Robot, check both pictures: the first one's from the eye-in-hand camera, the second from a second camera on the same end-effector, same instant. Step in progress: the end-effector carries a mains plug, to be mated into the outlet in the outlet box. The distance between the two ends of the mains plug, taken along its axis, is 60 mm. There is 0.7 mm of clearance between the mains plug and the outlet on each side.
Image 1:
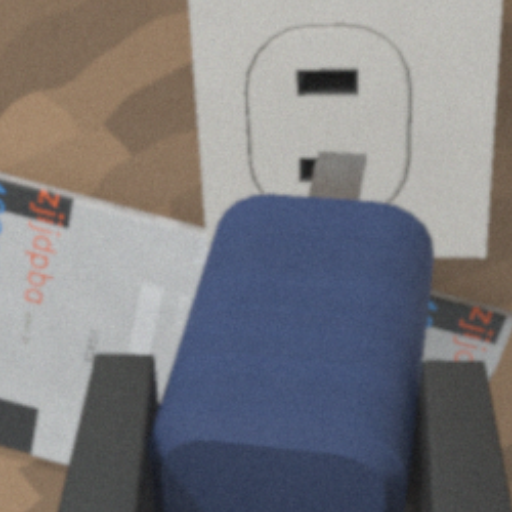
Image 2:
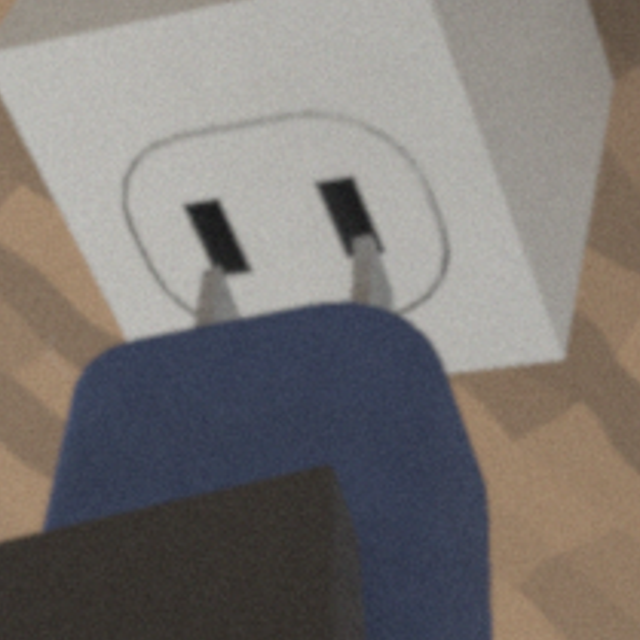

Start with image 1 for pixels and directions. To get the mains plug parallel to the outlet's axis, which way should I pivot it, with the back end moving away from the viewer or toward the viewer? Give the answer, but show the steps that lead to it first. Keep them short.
Tip at [341, 196]
50 mm back along its center line: [286, 458]
If it were straight, that would be at [305, 400]
The difference has a component of 65.5 px away from the viewer
At about 7.7 px/mm, that's 65.5 / 7.7 = 8.5 mm
Its back end leans asin(8.5 / 50) = 10° that way, so its tip points toward the viewer
Answer: toward
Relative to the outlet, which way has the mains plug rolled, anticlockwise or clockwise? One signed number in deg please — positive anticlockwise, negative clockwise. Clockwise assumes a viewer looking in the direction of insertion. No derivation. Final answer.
-3
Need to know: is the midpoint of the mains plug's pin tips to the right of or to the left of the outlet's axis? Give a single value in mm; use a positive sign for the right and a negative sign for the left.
+3.7
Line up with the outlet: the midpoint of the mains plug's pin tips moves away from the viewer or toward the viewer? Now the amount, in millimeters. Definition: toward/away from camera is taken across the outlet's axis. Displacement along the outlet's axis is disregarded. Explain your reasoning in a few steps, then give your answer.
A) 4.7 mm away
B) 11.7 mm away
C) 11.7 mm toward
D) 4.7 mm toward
Image 1: tip at [341, 196], outlet at [328, 126]
Image 2: tip at [298, 279], outlet at [283, 228]
Let g be the gap along the axis, d the offset away from image 1's camera, and s the offset to the right in image 1
s ≈ 3.7 mm
In image 1 it looks 8.5 mm out along the axis: 0.37 g + 0.93 d - 0.02 s = 8.5
In image 2 it looks 3.4 mm out along the axis: 0.65 g - 0.33 d - 0.68 s = 3.4
Solving: g = 11.5 mm, d = 4.7 mm
Answer: D
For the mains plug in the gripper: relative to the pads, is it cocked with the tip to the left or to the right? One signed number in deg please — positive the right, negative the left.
+8
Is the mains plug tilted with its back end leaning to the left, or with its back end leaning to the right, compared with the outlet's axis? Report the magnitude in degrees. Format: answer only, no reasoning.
left, 1 deg
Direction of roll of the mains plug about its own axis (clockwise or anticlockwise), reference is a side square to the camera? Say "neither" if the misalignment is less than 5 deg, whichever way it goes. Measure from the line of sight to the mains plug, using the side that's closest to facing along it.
anticlockwise
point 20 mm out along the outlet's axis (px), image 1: [314, 186]
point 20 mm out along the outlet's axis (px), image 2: [224, 382]
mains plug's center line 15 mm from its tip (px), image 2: [286, 406]
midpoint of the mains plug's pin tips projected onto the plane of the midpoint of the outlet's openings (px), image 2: [328, 195]
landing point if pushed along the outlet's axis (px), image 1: [347, 162]
